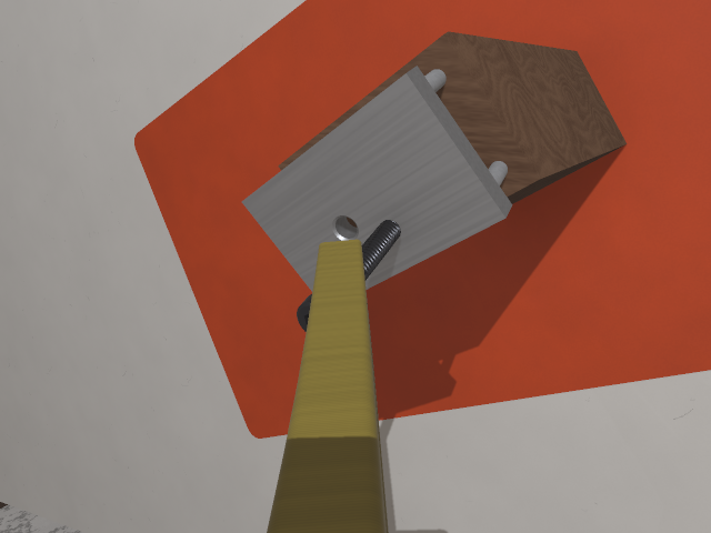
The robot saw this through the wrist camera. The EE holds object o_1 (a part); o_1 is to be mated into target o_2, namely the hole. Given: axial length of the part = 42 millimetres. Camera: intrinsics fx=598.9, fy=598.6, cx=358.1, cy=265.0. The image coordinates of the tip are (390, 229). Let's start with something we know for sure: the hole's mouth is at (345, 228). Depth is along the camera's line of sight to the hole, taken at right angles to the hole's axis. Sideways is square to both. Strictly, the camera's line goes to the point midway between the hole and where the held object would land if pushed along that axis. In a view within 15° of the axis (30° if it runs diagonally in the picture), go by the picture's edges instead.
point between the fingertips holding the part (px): (345, 284)
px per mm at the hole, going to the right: 3.7
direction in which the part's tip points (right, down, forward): [0.40, -0.50, 0.77]
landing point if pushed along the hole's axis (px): (394, 225)
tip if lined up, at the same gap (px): (341, 232)
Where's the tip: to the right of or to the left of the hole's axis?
right
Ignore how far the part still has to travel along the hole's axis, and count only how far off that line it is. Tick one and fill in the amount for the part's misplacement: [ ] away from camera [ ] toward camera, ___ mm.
Toward camera, 11.5 mm
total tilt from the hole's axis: 1 degree
